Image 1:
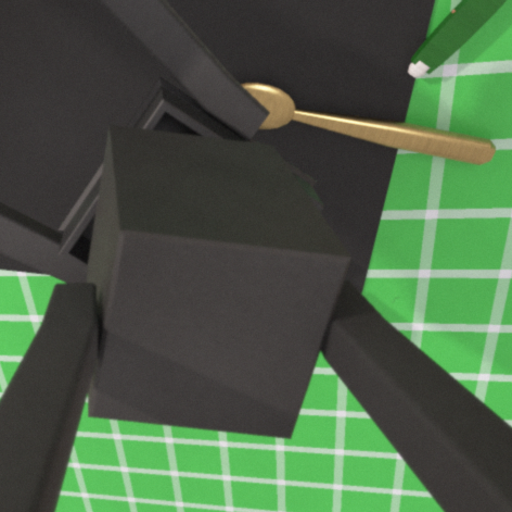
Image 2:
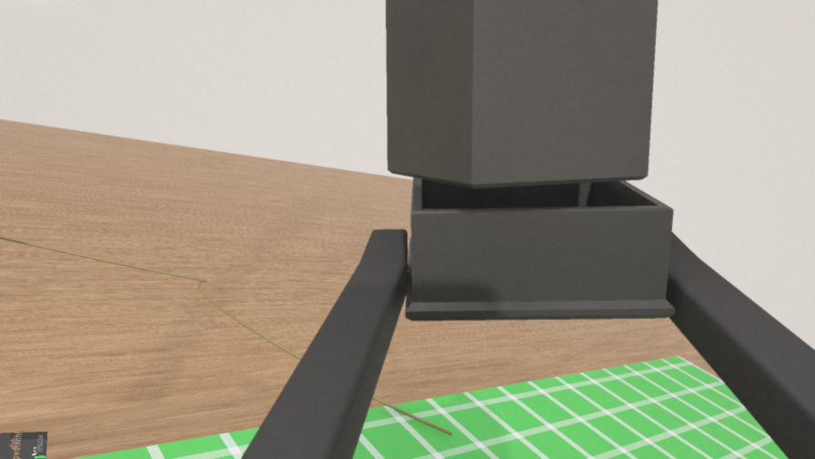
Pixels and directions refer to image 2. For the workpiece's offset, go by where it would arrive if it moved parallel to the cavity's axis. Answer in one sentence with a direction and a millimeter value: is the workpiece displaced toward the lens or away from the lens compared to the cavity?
It is displaced 8 mm toward the lens.
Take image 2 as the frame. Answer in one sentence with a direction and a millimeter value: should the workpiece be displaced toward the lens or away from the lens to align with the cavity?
It should be displaced 8 mm away from the lens.
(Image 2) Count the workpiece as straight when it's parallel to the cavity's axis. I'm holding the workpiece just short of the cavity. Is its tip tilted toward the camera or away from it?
Toward the camera.
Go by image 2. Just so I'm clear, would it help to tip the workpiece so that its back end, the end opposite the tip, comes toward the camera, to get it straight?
Yes
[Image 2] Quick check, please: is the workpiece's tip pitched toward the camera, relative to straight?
Yes
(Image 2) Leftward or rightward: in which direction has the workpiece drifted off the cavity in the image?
Leftward
